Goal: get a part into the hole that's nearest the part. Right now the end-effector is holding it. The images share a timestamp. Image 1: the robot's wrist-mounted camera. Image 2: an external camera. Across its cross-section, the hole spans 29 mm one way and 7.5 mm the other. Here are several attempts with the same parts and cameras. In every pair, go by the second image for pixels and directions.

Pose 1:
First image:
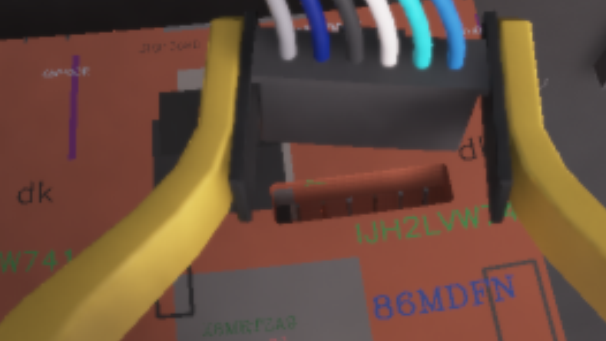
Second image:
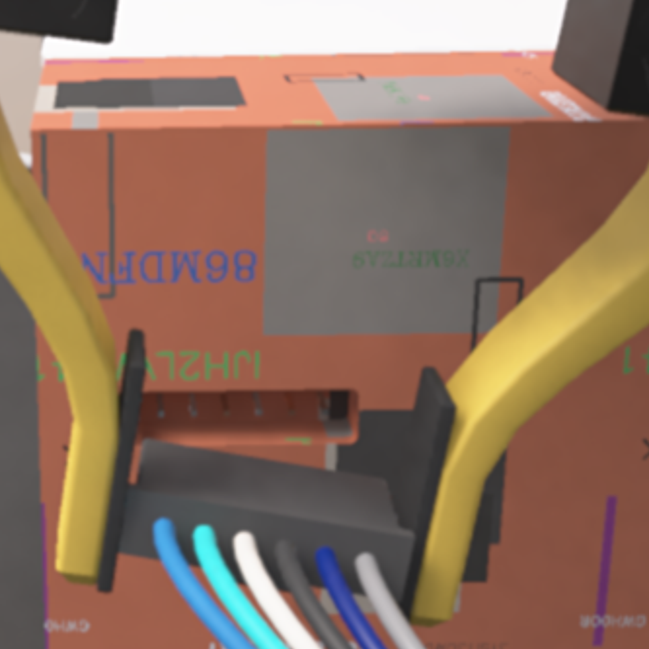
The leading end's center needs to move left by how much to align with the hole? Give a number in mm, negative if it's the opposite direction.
0.1
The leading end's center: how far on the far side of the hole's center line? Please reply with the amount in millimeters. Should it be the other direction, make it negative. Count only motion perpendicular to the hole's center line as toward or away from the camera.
-0.3
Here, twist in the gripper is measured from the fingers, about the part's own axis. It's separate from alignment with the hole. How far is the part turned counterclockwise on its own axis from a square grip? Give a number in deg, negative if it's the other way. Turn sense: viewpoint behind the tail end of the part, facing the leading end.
-1
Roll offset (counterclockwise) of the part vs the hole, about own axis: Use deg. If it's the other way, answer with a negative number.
-10
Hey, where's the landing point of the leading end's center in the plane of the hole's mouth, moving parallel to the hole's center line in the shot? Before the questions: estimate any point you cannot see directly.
(244, 415)

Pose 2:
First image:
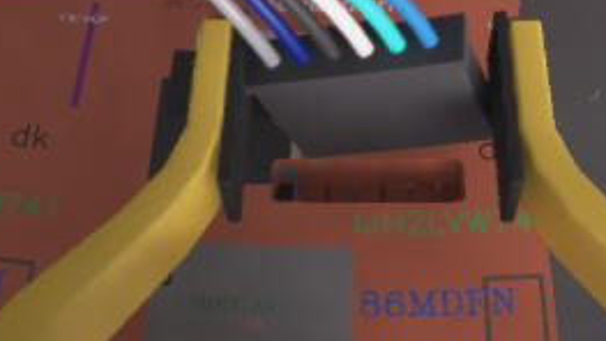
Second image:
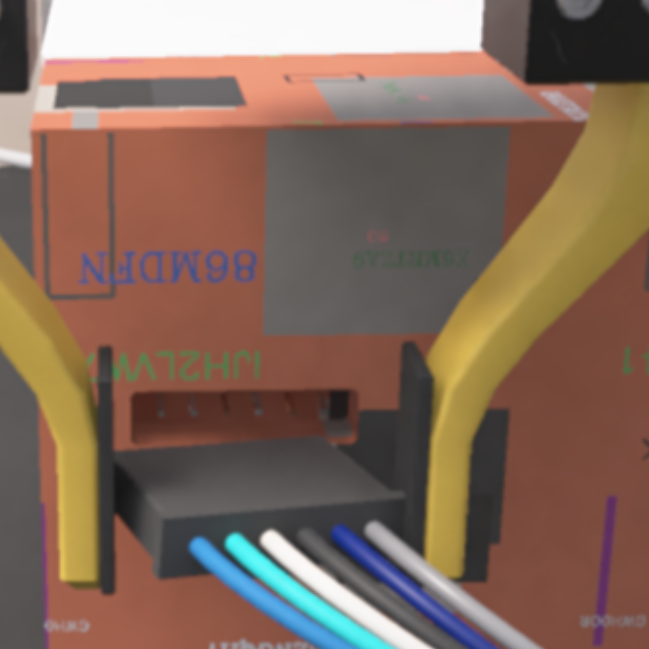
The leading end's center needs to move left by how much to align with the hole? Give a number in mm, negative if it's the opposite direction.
-4.6
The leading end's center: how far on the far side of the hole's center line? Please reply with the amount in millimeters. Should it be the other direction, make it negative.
0.6
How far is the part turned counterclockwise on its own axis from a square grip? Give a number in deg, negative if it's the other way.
-4
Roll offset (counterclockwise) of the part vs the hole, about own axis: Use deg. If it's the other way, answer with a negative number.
-4
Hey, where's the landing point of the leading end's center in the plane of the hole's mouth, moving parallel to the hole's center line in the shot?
(208, 428)

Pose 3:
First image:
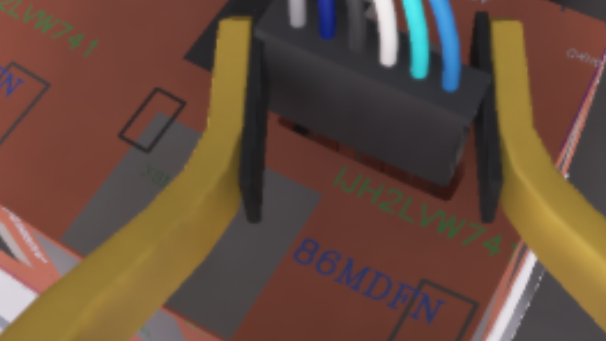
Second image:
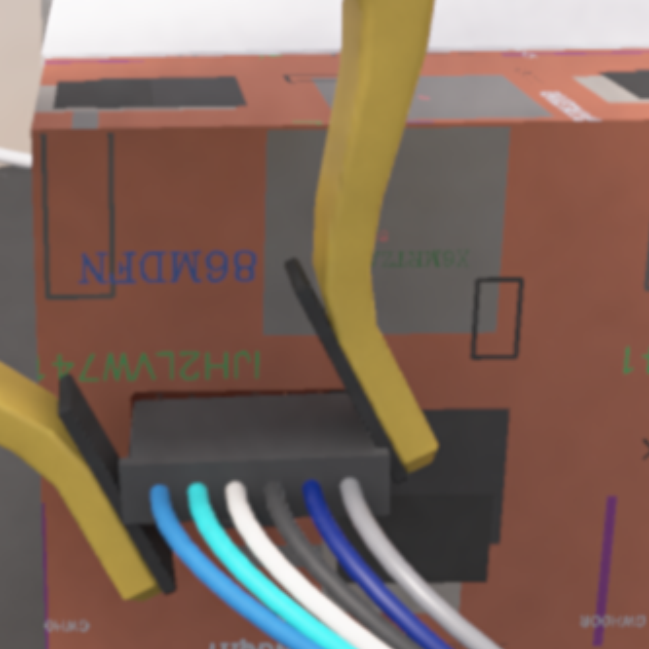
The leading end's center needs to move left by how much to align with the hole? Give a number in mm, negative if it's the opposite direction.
0.6
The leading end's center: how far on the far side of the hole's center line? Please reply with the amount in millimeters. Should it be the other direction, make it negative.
-2.4
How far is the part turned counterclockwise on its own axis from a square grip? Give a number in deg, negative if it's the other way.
-25
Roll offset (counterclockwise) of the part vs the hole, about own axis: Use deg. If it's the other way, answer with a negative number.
3
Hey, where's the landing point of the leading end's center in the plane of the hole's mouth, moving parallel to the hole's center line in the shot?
(245, 399)

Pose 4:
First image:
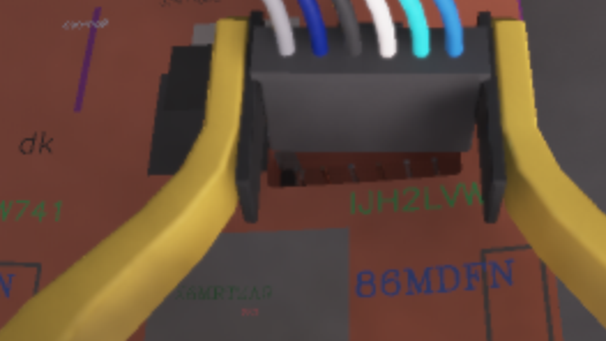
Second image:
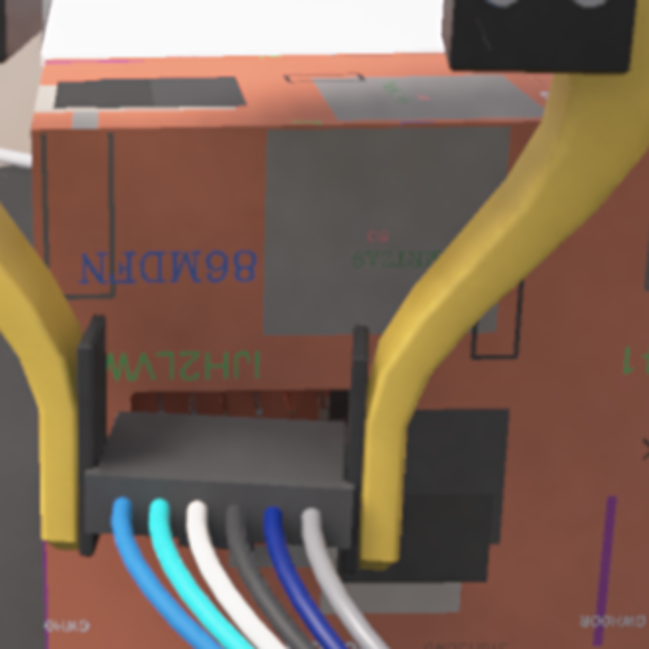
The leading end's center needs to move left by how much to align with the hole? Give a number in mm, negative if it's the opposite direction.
-2.2
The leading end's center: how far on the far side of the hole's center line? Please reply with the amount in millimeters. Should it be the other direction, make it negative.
-0.6
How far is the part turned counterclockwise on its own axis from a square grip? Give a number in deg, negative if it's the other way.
0
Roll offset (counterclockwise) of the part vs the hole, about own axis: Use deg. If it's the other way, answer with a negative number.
-1
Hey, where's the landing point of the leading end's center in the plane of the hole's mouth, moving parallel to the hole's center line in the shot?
(225, 416)

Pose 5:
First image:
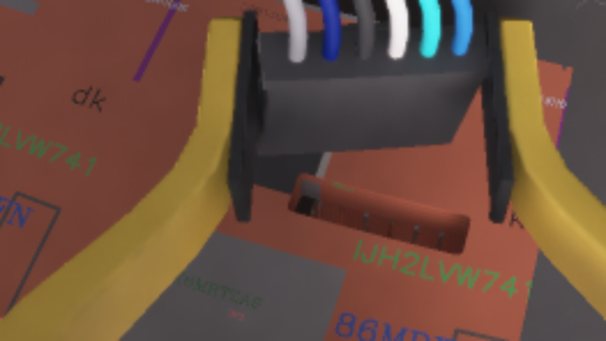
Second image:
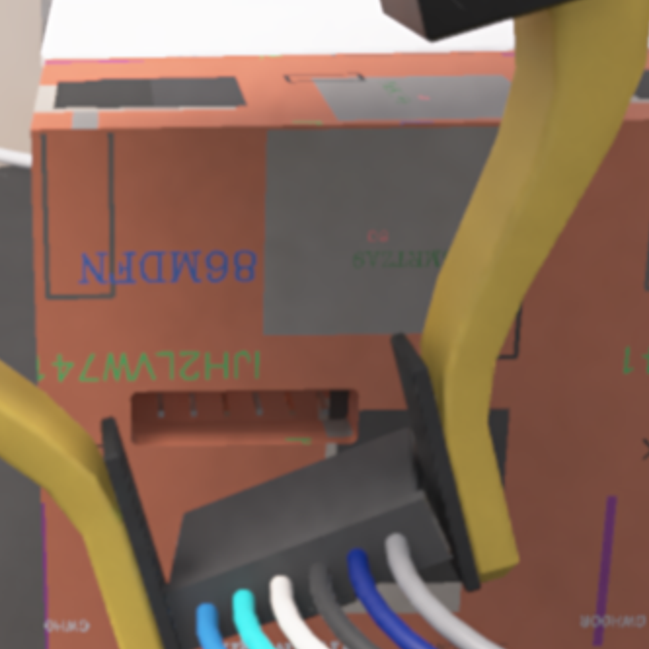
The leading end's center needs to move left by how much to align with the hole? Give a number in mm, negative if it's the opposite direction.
4.9
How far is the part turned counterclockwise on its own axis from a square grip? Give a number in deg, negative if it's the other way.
10
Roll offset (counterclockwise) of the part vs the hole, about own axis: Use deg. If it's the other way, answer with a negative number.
25
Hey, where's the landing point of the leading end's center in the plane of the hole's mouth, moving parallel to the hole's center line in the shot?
(284, 416)

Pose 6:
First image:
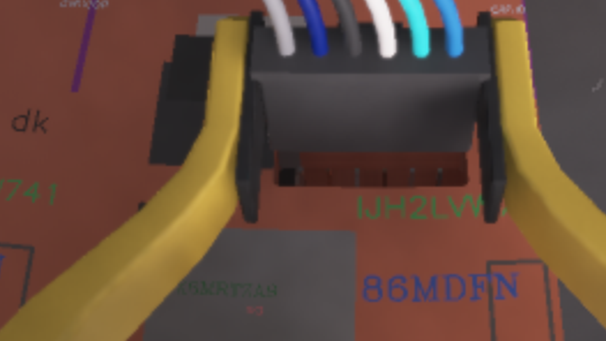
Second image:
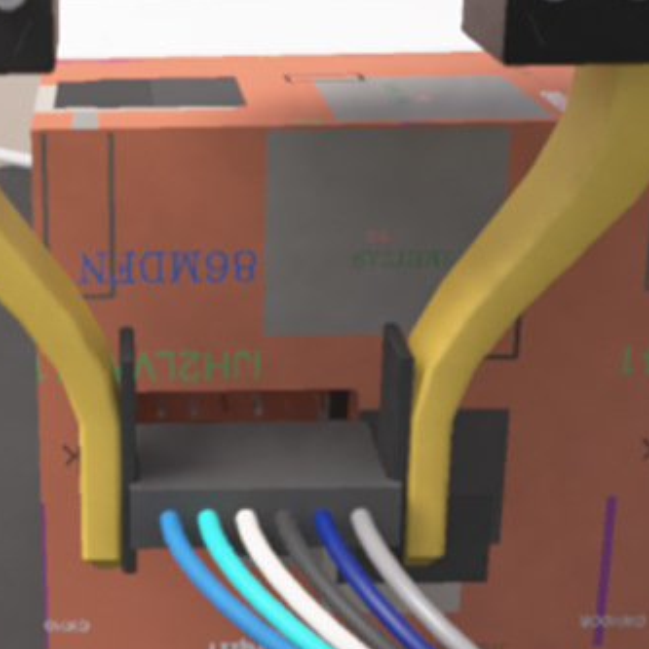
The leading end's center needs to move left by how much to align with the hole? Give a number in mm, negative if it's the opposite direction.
0.0
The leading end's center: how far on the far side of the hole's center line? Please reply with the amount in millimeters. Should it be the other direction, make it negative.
0.0
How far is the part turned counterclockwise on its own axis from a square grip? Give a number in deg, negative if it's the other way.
0
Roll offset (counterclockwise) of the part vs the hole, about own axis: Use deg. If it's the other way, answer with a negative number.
0
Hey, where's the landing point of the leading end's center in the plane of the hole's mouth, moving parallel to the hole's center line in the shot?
(244, 417)
